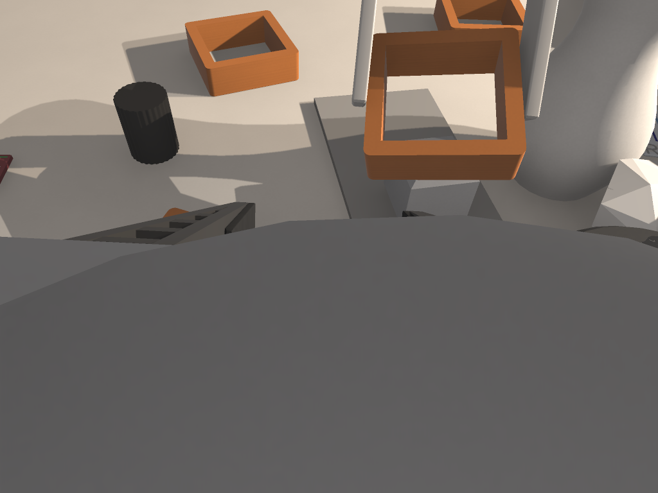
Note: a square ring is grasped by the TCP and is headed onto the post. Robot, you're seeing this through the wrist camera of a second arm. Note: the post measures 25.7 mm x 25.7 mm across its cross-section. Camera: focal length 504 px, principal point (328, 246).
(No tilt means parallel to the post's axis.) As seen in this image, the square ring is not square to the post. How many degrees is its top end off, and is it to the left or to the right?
5 degrees, to the left
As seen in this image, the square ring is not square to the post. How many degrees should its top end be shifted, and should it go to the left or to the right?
5 degrees, to the right
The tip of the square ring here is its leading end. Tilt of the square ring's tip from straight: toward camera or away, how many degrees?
Away, 20°
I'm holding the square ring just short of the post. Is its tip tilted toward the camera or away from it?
Away from the camera.
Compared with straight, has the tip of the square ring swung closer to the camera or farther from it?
farther
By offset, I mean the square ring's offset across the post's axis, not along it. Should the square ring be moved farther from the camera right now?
Yes
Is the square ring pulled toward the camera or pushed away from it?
pulled
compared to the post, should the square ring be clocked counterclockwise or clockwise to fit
counterclockwise
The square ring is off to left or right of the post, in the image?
Left
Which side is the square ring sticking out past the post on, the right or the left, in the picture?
left
